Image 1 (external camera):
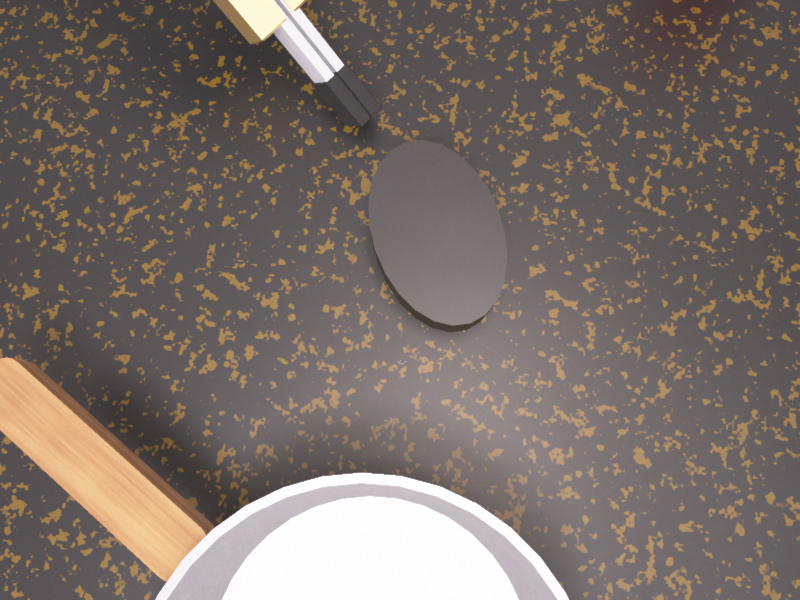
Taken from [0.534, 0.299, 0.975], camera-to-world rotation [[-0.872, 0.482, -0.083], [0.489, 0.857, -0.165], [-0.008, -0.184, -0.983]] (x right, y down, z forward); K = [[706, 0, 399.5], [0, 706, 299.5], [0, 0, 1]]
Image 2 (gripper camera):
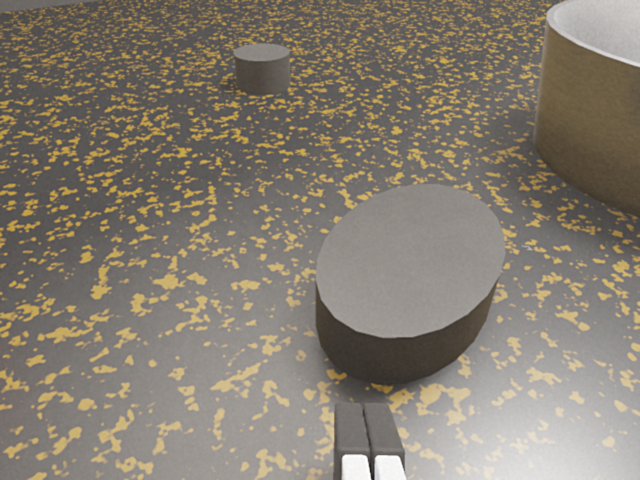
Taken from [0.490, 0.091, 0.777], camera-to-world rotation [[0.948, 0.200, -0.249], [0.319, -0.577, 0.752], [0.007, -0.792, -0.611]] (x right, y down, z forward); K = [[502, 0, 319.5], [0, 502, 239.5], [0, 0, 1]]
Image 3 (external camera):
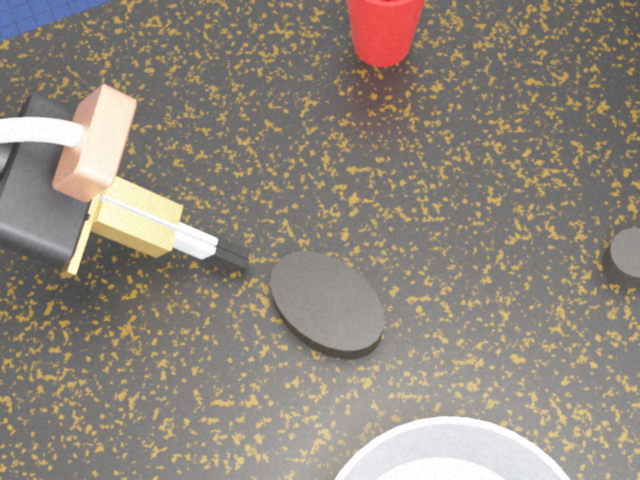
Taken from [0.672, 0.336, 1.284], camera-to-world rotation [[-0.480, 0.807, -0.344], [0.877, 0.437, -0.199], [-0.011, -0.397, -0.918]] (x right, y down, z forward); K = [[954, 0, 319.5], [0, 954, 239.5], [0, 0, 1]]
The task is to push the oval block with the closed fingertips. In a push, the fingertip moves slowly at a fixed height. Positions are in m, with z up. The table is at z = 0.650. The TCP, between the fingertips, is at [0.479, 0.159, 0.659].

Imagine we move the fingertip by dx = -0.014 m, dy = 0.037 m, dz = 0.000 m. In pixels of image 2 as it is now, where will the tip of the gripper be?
[348, 327]

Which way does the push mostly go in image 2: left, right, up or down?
up

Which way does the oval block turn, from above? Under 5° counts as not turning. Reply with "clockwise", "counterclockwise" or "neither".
clockwise

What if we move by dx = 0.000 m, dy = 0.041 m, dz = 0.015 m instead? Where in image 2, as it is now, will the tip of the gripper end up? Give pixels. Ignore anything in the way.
[398, 293]

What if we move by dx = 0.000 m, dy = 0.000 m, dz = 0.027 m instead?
[369, 377]

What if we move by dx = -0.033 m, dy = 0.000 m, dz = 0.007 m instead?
[239, 390]

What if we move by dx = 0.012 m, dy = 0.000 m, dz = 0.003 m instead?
[409, 452]
